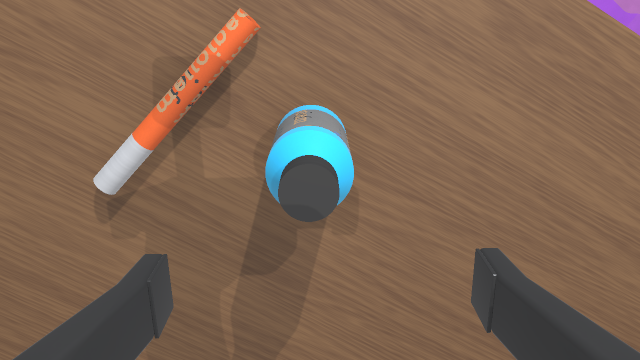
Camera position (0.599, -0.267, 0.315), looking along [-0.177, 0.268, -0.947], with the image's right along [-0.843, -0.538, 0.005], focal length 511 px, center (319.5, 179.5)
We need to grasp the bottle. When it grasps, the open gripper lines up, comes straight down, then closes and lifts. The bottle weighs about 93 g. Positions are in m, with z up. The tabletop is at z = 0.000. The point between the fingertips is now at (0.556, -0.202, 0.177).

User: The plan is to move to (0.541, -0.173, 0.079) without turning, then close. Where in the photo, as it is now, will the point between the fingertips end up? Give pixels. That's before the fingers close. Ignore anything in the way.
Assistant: (313, 235)

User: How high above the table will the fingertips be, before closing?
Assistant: 0.079 m

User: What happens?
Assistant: The fingers miss it, and close on air.

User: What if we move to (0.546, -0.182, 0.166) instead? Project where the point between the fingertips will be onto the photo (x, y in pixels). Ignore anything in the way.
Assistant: (314, 318)

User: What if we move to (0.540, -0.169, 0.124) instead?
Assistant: (308, 291)

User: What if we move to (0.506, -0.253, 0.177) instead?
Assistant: (557, 228)

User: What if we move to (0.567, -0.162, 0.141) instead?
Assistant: (241, 294)
